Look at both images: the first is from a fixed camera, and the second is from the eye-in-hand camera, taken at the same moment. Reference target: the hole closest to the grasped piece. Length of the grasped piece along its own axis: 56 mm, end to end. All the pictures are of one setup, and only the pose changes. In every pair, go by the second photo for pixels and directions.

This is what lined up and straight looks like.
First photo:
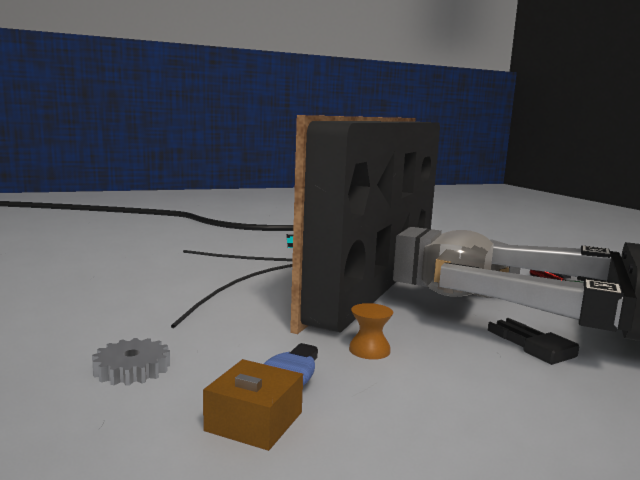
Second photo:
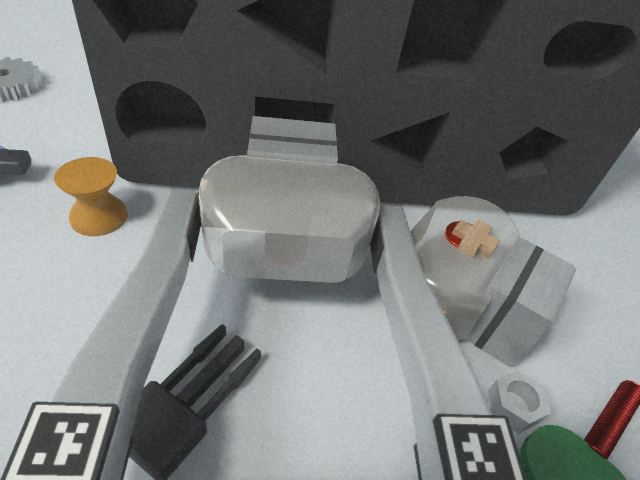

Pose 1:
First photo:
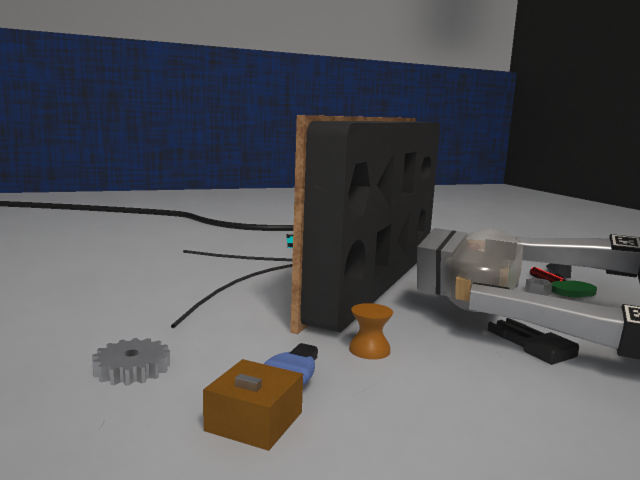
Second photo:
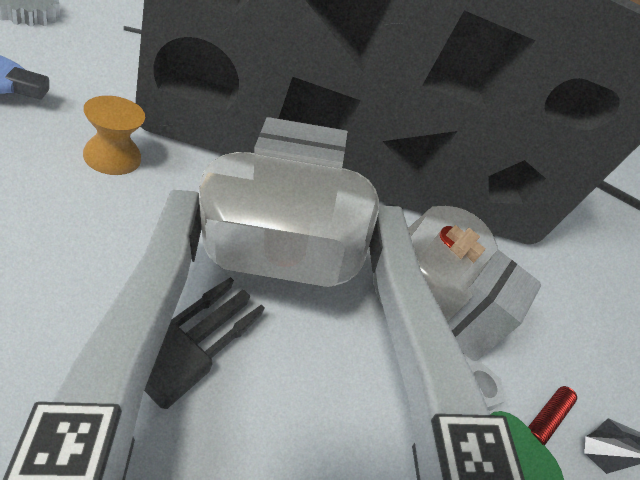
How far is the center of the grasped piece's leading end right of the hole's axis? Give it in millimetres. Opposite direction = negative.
-3.8

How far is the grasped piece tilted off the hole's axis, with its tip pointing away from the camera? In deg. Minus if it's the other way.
2

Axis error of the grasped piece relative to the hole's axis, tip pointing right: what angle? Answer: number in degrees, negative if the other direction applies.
6
